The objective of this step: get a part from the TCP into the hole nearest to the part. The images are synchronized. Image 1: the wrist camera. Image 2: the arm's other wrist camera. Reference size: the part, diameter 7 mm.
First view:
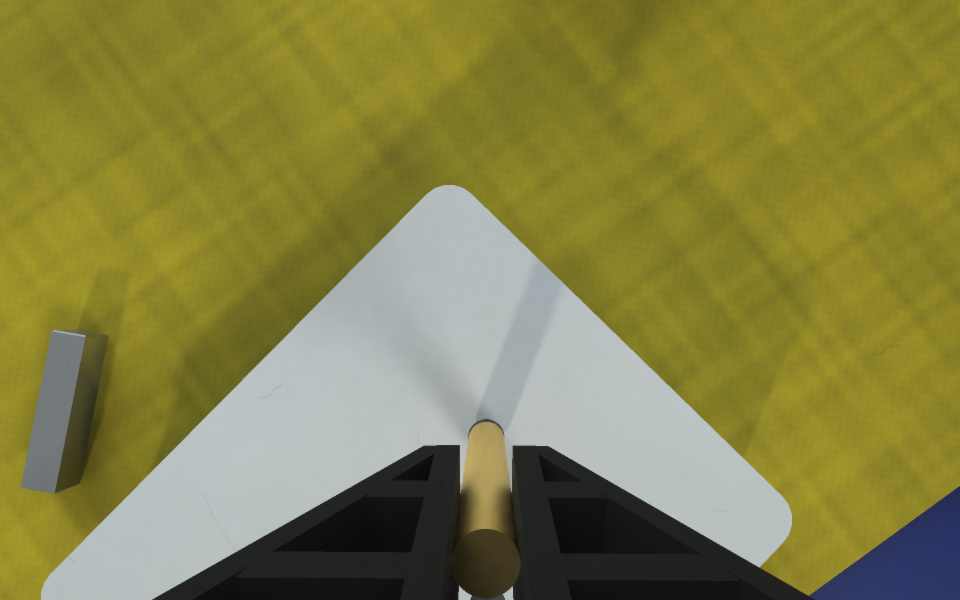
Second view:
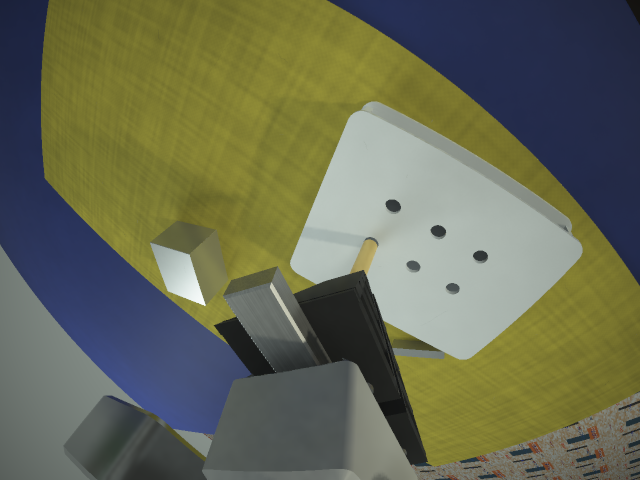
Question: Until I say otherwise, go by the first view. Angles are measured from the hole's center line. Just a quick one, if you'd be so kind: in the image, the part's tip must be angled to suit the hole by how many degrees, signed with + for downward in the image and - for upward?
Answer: +1.5°
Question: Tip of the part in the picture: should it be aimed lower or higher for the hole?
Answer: lower
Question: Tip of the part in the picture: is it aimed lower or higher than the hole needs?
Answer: higher
